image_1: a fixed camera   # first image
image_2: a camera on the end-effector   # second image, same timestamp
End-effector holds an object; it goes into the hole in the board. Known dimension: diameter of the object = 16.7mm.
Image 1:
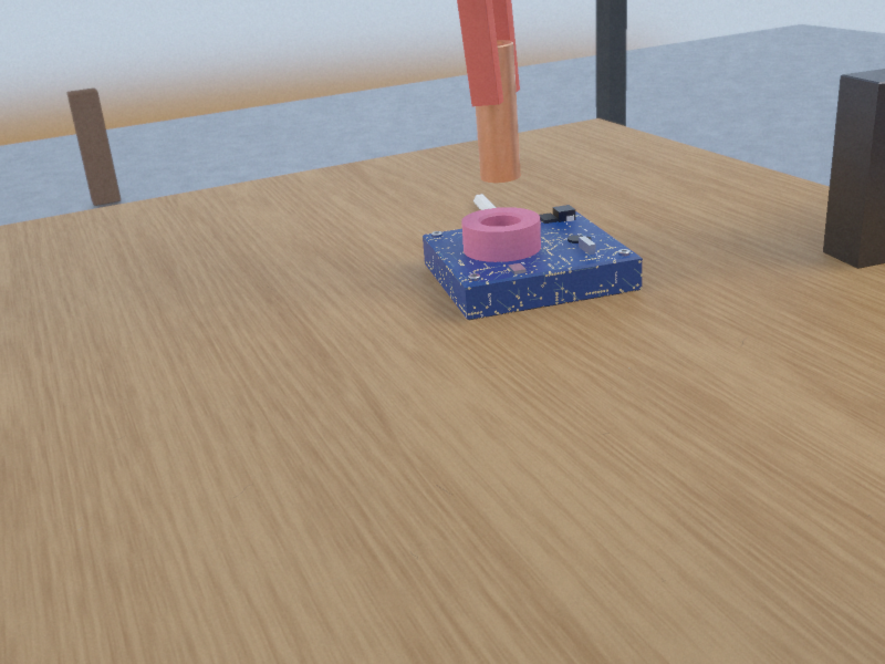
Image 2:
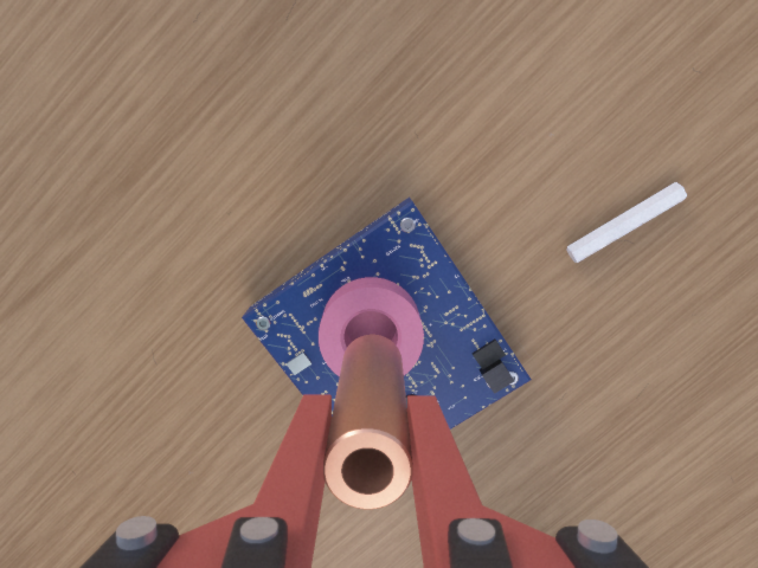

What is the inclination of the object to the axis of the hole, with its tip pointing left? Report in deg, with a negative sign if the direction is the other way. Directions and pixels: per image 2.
-1

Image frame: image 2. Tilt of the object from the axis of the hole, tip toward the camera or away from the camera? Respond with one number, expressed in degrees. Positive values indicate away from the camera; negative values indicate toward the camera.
+1
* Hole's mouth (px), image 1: (500, 219)
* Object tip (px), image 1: (500, 176)
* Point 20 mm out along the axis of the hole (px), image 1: (498, 172)
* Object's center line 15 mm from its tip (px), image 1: (498, 141)
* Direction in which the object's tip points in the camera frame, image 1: [0.09, 0.90, 0.42]
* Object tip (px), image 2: (372, 362)
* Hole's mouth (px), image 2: (371, 338)
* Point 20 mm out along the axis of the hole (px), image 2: (370, 362)
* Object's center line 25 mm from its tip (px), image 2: (370, 402)
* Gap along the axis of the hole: 18.2 mm
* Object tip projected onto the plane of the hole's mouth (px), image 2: (372, 340)
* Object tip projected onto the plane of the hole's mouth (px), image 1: (502, 218)
